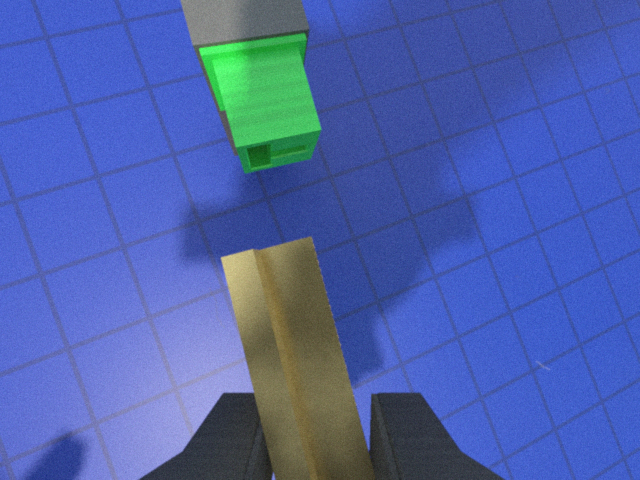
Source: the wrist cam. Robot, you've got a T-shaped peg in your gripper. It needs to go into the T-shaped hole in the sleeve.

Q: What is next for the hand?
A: Turn the T-shaped peg 9.0° clockwise, as seen from its tail end. Move the T-shaped peg 7 mm right and 20 mm away from the camera. Then push it straight in.
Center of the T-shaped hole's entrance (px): (278, 154)
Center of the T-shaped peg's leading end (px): (273, 247)
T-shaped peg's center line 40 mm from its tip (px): (325, 451)
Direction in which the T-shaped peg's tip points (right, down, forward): [-0.26, -0.96, 0.06]
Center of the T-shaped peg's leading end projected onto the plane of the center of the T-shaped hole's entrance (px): (240, 127)
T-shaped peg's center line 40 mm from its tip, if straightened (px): (327, 446)
